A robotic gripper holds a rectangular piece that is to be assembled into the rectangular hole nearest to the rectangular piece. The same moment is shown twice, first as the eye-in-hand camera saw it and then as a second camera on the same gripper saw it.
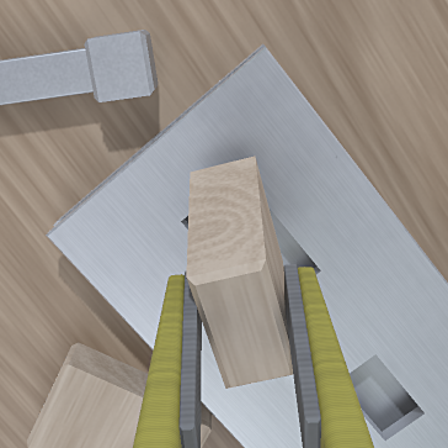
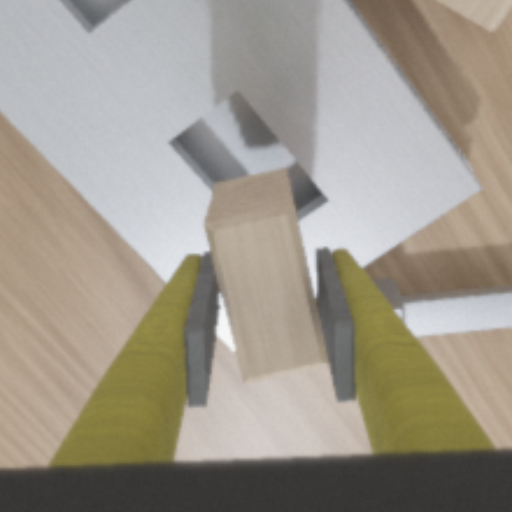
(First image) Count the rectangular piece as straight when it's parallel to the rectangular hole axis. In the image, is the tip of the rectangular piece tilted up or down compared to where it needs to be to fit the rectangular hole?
up
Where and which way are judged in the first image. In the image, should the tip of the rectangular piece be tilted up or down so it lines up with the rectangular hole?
down
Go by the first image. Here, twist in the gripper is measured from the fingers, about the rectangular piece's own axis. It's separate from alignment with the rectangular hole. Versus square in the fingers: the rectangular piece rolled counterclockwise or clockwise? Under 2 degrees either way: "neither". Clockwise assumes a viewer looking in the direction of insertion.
Counterclockwise
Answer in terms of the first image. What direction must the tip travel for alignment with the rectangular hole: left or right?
Right
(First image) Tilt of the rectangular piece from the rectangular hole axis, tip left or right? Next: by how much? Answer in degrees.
1 degree left
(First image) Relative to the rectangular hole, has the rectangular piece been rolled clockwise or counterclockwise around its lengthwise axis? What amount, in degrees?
25 degrees clockwise
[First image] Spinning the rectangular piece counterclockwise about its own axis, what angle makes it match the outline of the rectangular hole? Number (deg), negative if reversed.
+25
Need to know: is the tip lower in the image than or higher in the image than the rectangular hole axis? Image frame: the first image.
Higher
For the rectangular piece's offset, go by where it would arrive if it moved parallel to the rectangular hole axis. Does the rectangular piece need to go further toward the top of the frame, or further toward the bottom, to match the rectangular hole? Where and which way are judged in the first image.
Further toward the bottom
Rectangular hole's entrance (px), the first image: (251, 246)
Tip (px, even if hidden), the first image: (237, 214)
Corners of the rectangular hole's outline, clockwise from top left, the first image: (180, 221), (240, 172), (321, 271), (262, 315)
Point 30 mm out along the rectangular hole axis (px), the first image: (256, 289)
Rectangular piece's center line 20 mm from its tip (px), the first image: (241, 266)
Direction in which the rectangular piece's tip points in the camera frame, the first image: [-0.02, -0.59, 0.80]
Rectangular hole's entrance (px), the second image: (250, 172)
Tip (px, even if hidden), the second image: (266, 239)
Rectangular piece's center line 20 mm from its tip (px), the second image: (266, 264)
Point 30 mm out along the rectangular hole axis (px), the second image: (250, 245)
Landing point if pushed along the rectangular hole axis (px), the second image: (265, 216)
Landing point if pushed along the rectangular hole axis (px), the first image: (237, 204)
